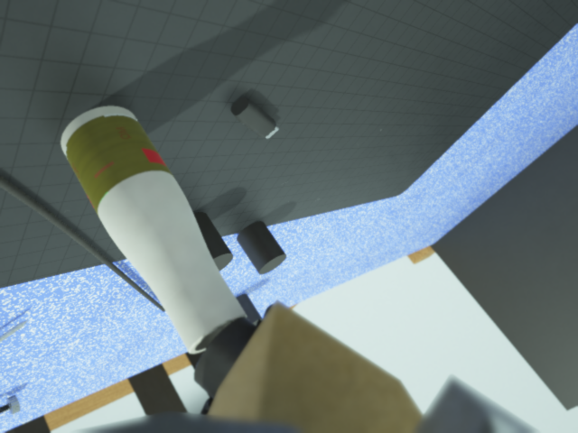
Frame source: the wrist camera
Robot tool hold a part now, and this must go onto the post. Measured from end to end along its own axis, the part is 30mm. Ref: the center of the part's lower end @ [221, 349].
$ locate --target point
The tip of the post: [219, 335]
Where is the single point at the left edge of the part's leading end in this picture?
[194, 381]

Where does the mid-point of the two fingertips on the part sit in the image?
[260, 369]

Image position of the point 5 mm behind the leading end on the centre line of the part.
[233, 359]

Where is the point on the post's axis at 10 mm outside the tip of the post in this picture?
[235, 363]

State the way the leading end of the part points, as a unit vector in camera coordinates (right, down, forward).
[-0.78, -0.51, 0.36]

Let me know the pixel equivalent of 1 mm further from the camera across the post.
0.7

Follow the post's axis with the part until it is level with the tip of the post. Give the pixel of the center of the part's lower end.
[214, 338]

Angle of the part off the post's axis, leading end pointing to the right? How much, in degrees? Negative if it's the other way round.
-18

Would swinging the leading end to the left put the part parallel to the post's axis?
No

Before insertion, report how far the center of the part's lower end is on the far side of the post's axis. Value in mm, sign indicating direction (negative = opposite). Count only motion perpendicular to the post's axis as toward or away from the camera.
0

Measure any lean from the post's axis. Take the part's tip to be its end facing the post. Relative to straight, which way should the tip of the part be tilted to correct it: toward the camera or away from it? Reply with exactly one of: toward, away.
toward

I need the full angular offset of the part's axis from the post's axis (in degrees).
20
